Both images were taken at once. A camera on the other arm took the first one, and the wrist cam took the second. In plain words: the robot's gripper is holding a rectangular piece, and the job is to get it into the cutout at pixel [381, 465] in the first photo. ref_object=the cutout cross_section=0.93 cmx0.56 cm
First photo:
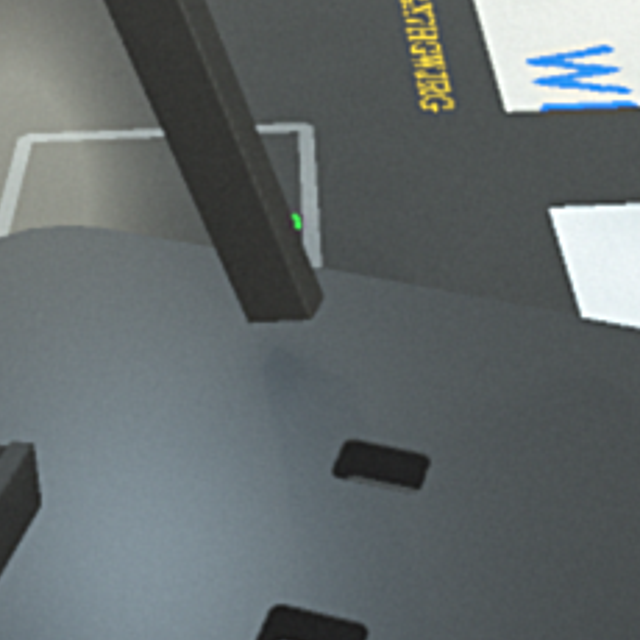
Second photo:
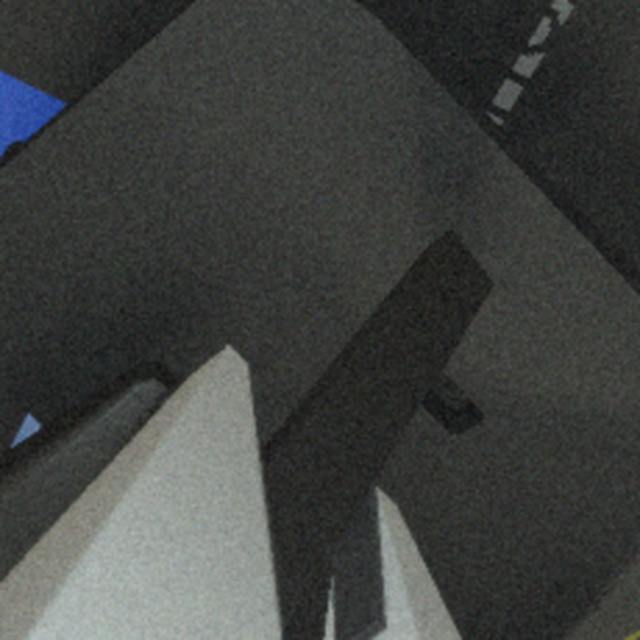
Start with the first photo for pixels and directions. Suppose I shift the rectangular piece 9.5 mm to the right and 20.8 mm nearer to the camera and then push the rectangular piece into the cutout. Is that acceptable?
Not yet. Tilt the rectangular piece's tail end 16 degrees to the right and 6 degrees nearer to the camera, pivoting on its tip. Then make that move, and push it straight in.
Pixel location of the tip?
[285, 309]
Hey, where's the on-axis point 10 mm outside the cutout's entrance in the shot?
[381, 395]
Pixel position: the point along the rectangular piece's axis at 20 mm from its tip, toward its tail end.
[222, 158]
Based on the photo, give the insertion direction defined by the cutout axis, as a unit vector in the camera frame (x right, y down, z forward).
[-0.01, 0.78, 0.63]
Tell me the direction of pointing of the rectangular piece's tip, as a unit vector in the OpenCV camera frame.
[0.27, 0.79, 0.54]
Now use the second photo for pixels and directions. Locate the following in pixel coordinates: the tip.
[459, 267]
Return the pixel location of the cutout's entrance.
[446, 404]
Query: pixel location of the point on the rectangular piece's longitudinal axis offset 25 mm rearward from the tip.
[405, 342]
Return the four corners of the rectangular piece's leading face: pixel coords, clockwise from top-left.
[423, 249], [452, 228], [495, 285], [466, 305]
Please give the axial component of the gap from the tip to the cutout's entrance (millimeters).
3.9
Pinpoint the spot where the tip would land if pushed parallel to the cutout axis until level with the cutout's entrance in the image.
[459, 250]
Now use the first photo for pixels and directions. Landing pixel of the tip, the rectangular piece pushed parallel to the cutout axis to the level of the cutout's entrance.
[287, 335]
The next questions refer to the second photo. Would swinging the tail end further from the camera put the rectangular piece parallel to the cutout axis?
yes
